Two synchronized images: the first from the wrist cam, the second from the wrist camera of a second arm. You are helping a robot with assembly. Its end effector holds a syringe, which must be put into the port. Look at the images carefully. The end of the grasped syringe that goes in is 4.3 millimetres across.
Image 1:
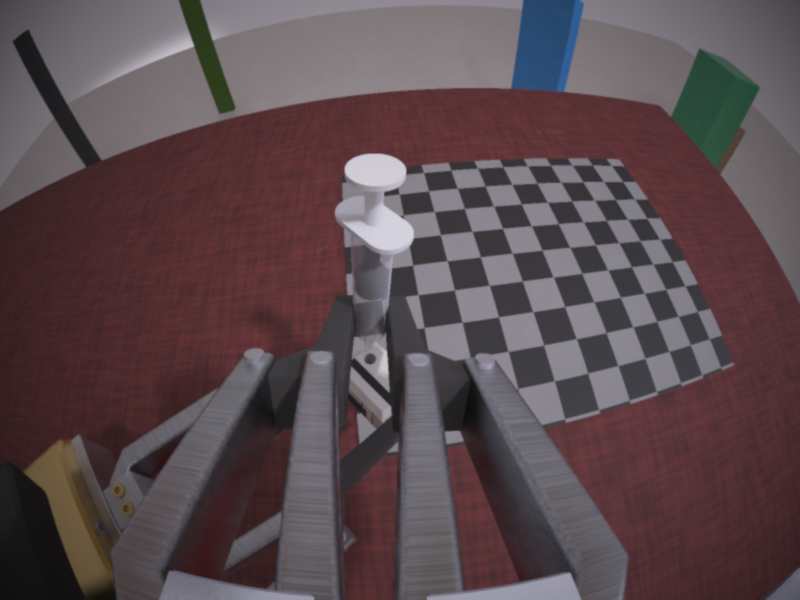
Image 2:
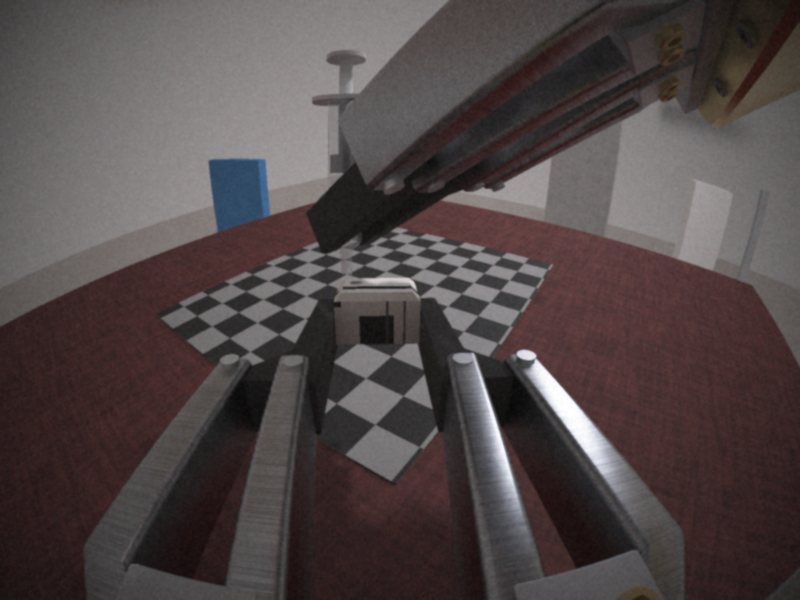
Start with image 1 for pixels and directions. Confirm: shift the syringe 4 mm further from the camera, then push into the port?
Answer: Not yet. That move goes the wrong way. Shift the syringe 4 mm nearer to the camera. Then push it straight in.

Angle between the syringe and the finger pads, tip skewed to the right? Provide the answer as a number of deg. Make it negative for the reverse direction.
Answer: 0

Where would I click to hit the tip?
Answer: (369, 345)

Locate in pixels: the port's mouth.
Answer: (370, 358)

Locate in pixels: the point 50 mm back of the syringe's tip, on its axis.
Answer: (372, 250)

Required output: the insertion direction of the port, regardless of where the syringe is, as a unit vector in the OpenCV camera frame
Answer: [-0.08, 0.60, 0.80]

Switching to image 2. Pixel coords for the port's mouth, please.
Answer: (356, 282)

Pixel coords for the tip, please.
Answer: (346, 274)

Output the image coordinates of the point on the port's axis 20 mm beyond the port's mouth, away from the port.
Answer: (354, 224)

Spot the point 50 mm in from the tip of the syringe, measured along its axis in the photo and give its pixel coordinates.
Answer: (345, 127)

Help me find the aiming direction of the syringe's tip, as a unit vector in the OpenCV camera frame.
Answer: [-0.01, 0.94, 0.33]

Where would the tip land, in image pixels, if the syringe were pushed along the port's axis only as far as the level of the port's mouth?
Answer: (347, 280)

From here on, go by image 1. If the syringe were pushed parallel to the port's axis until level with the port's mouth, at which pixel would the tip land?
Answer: (369, 348)
